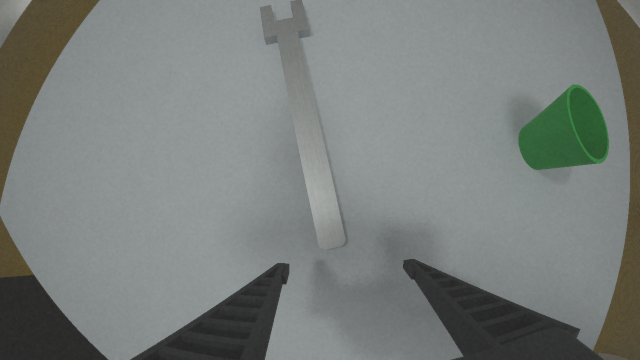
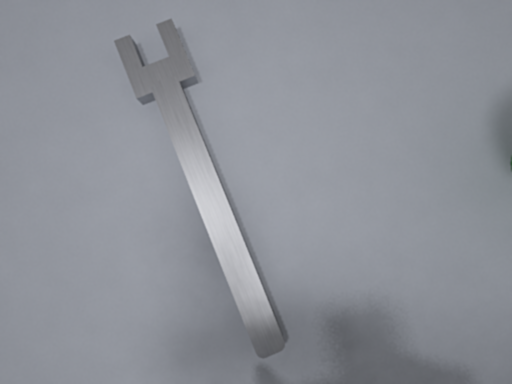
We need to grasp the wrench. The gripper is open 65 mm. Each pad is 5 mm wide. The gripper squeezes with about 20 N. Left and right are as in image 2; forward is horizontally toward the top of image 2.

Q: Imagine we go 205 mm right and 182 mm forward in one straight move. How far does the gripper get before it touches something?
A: About 172 mm
